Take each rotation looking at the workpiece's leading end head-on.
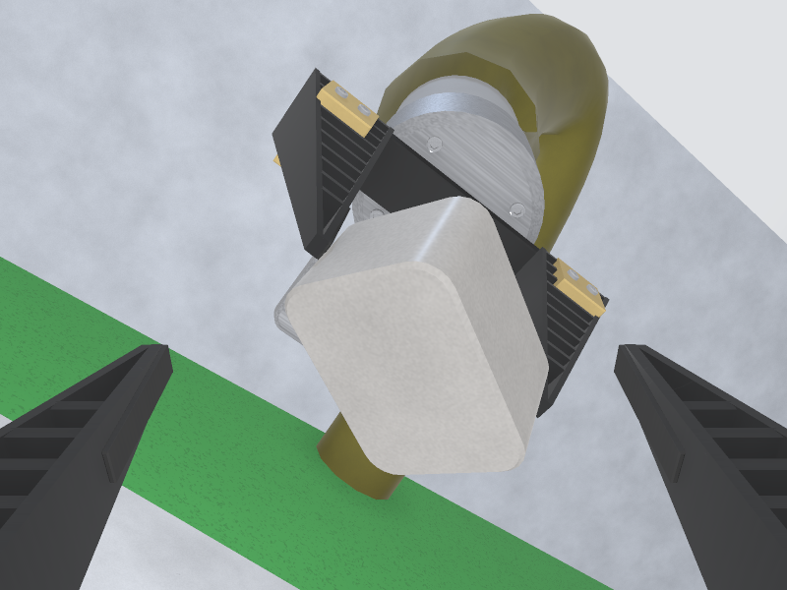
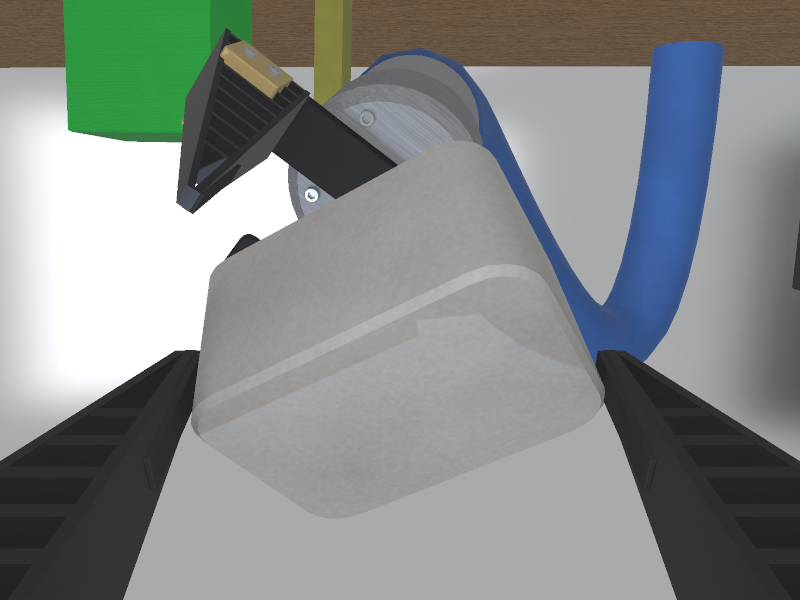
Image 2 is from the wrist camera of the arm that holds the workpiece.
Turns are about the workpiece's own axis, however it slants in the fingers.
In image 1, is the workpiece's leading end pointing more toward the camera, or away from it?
toward
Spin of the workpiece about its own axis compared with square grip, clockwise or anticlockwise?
clockwise
